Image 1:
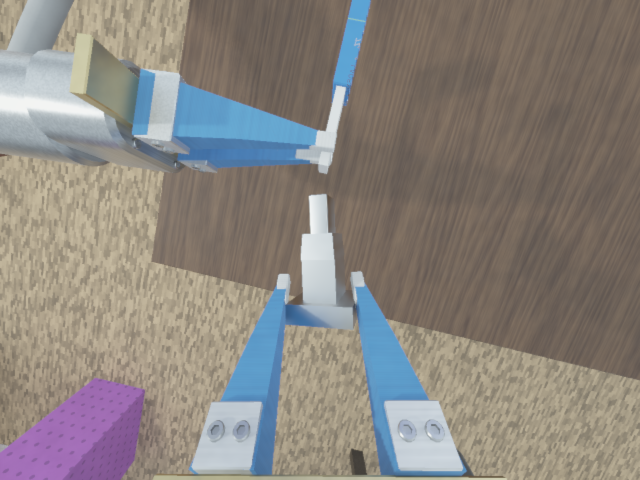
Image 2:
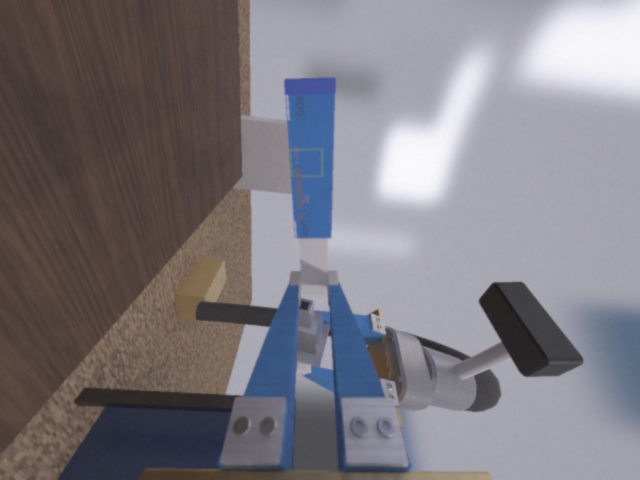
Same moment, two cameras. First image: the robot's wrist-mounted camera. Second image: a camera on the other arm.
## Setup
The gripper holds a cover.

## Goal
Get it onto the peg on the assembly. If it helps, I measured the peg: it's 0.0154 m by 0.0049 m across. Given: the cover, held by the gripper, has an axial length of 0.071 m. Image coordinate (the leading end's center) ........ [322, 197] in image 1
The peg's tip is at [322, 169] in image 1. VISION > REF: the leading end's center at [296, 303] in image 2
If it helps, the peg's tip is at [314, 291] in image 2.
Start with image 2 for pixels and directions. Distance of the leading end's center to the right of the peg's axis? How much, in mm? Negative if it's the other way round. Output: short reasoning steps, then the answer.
Leading end at [296, 303], peg at [314, 291]
Gap along the axis ≈ 13.2 mm
Pushed straight on, it lands at [295, 288]
Its miss has a component of 18.4 px to the left
Scale that way ≈ 1.57 px/mm
Offset = 18.4 / 1.57 = 11.7 mm
Final answer: -11.7
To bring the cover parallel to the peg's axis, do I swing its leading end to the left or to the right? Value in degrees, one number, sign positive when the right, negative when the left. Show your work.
Leading end at [296, 303]
50 mm back along its center line: [301, 334]
If it were straight, that would be at [300, 350]
The difference has a component of 1.2 px to the right
At about 1.25 px/mm, that's 1.2 / 1.25 = 1.0 mm
Its rear end leans asin(1.0 / 50) = 1° that way, so its leading end points to the left
Final answer: 1
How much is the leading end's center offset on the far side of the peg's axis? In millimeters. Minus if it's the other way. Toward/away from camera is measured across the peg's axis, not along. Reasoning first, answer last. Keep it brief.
Image 2: leading end at [296, 303], peg at [314, 291]
Image 1: leading end at [322, 197], peg at [322, 169]
Let g be the gap along the axis, d the offset away from image 2's camera, and s the offset to the right in image 2
s ≈ -11.7 mm
In image 2 it looks 7.4 mm out along the axis: 0.73 g - 0.68 d - 0.04 s = 7.4
In image 1 it looks 3.5 mm across the axis (right is positive): 1.0 d + 0.03 s = 3.5
Solving: g = 13.1 mm, d = 3.9 mm
Final answer: 3.9
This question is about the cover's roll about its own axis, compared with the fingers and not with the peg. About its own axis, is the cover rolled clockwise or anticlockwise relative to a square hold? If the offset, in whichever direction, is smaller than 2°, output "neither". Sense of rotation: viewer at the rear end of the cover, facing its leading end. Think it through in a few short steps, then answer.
Across its leading end, its midline runs from [282, 299] to [311, 307]
Square in the fingers, that would run from [281, 303] to [312, 303]
So it's rolled about 15° anticlockwise
Final answer: Anticlockwise
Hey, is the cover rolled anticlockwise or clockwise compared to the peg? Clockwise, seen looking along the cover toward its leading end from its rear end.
Anticlockwise
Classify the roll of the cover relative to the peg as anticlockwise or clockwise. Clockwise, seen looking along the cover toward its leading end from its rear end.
Anticlockwise
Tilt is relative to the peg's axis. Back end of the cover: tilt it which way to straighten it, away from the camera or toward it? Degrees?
Toward the camera, 15°
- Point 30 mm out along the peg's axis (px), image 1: [310, 222]
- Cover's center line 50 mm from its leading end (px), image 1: [325, 280]
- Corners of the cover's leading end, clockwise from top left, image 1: [308, 195], [326, 193], [334, 199], [318, 200]
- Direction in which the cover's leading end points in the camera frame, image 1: [-0.04, -1.00, 0.00]
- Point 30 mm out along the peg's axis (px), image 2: [315, 324]
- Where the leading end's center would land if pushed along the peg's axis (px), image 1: [327, 175]
